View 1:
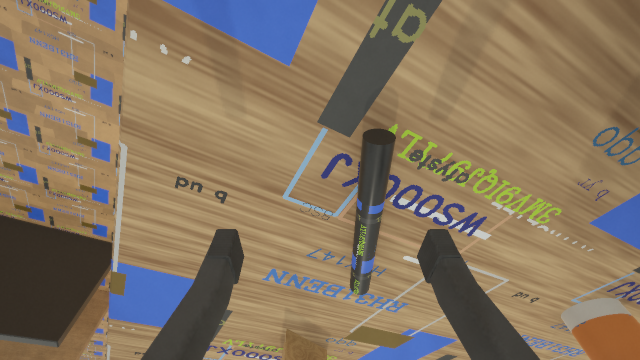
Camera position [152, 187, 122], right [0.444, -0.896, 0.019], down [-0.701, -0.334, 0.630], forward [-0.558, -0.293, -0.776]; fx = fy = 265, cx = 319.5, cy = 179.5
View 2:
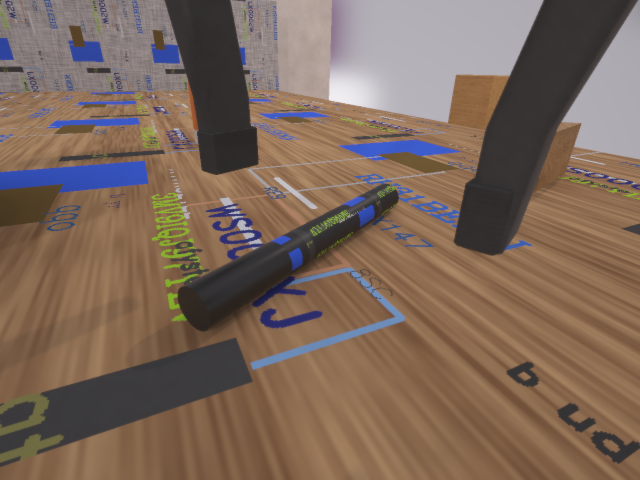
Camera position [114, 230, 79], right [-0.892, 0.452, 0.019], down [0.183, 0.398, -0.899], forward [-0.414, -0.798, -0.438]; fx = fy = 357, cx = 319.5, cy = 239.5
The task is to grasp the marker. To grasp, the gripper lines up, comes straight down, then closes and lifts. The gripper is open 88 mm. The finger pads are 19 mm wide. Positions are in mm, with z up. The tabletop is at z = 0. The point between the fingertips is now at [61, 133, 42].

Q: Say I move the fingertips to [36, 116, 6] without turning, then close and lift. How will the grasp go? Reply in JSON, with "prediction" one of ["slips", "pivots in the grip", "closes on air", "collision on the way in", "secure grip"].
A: {"prediction": "secure grip"}
